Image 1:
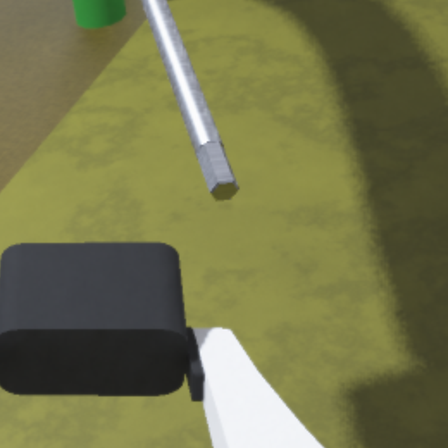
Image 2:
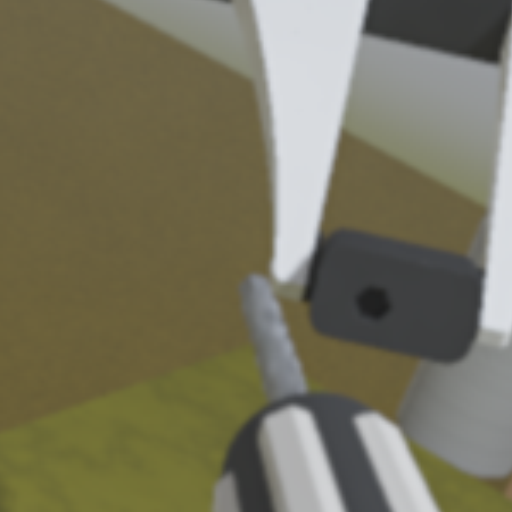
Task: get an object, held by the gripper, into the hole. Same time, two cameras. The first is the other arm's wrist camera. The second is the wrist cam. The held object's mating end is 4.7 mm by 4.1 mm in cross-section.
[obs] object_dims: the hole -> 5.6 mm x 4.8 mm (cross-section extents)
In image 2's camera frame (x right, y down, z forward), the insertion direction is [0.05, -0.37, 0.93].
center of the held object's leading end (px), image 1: (225, 191)
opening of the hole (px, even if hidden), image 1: (114, 280)
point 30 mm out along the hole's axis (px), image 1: (110, 151)
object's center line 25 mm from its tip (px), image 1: (190, 99)
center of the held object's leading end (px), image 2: (254, 289)
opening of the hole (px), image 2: (371, 304)
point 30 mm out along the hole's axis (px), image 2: (372, 350)
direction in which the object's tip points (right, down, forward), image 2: [-0.08, -0.40, 0.91]
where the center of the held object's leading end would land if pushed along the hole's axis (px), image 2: (261, 267)
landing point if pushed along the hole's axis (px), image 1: (238, 270)
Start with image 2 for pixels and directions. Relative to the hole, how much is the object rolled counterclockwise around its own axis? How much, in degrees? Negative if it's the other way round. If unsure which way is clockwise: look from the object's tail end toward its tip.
-1.3
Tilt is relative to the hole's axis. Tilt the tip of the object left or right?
Right
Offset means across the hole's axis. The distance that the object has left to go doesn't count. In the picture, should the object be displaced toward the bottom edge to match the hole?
Yes
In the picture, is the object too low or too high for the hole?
It's too high in the picture.
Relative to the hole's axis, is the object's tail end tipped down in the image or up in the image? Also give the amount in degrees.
1.8° down
